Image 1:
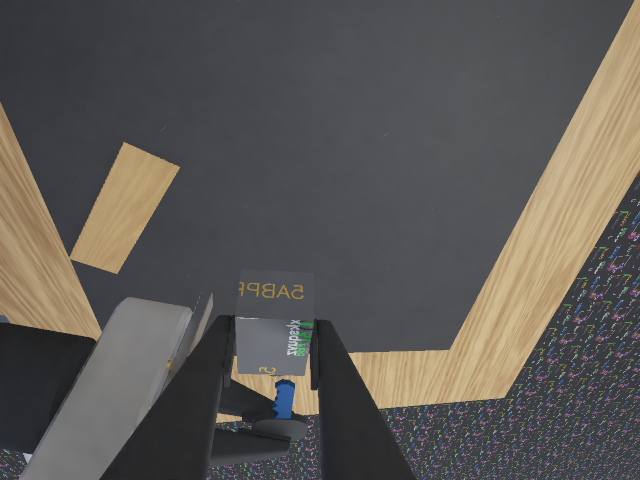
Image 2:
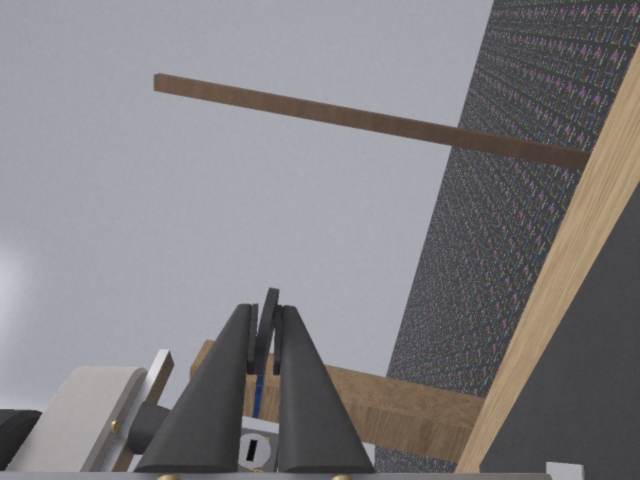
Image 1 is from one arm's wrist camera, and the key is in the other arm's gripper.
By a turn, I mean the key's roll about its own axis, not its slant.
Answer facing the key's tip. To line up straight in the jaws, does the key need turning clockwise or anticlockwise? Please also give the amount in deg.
8° clockwise
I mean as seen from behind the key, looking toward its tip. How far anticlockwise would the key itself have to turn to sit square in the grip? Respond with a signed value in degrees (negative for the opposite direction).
+8
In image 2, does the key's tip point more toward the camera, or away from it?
Away
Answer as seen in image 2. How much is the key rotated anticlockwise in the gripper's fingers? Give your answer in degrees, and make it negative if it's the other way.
-8
